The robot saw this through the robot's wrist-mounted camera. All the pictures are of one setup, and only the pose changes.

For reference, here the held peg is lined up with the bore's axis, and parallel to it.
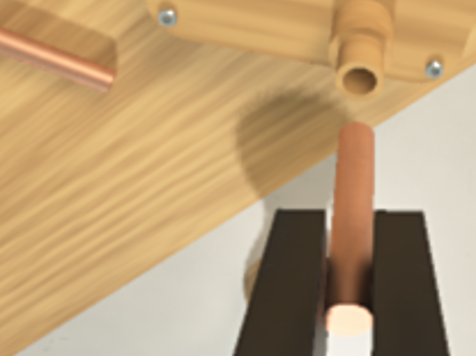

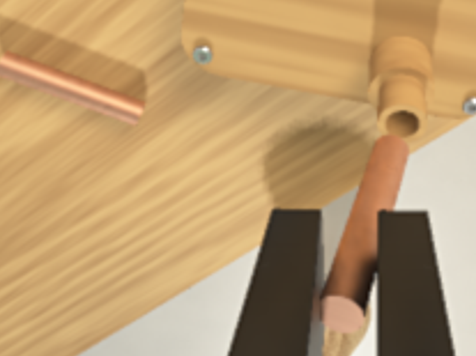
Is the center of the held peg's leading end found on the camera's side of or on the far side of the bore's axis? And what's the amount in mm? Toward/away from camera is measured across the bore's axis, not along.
camera's side, 3.4 mm
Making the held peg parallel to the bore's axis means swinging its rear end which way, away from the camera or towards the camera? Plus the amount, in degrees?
away, 6°
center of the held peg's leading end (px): (391, 149)
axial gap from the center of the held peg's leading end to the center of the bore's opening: 11.1 mm
